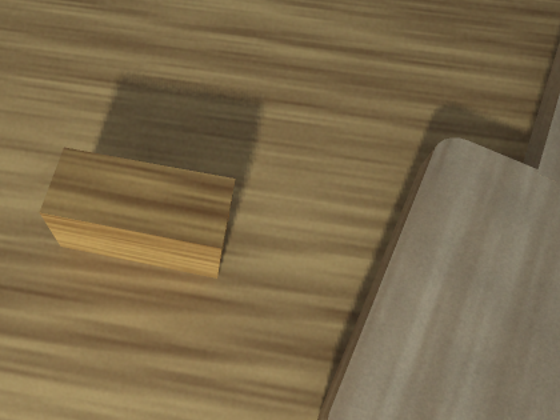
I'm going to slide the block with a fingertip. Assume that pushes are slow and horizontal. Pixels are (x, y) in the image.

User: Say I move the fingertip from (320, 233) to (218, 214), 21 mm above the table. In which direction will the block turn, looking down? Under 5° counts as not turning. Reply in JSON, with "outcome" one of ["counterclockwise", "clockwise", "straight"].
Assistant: {"outcome": "straight"}
